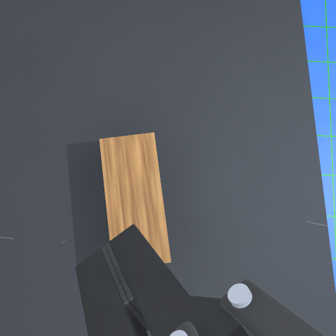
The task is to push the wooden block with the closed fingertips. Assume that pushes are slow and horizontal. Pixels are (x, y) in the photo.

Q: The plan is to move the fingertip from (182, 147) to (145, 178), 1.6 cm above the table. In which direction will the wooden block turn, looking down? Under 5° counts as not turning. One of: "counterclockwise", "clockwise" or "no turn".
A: counterclockwise
